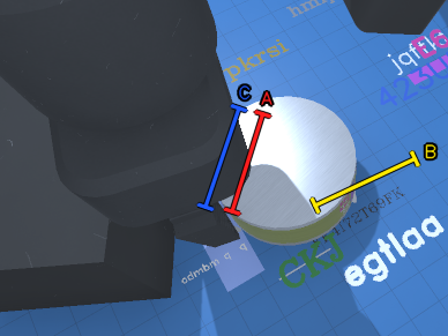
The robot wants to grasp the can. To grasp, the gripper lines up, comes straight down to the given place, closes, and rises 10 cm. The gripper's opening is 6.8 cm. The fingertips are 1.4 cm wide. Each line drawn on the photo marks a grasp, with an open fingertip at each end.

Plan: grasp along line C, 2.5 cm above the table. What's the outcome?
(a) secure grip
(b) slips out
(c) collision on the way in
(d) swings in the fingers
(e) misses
b
